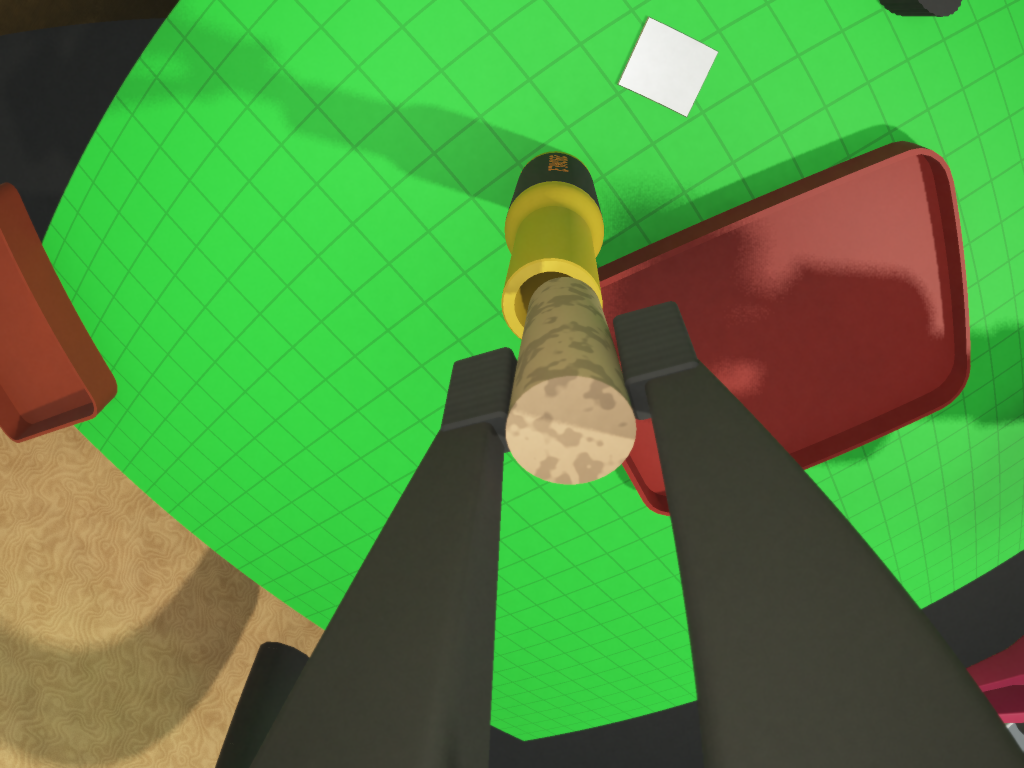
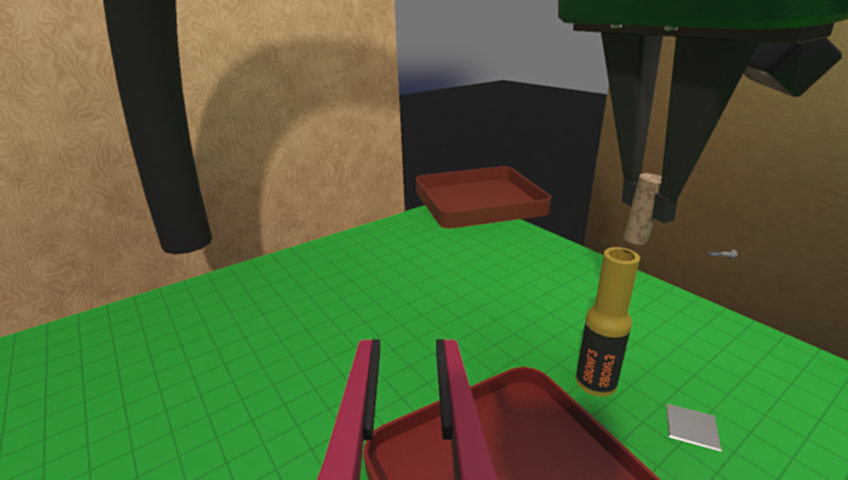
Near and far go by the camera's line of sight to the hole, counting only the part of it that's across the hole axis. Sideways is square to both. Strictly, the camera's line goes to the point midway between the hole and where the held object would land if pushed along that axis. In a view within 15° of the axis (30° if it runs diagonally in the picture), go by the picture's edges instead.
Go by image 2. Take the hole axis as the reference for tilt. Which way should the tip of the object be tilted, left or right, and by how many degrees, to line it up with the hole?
Right, 4.6 degrees
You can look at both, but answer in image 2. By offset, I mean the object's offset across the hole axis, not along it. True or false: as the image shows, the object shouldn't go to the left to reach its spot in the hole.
False
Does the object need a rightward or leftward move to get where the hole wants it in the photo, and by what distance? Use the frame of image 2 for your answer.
Leftward, 5 mm
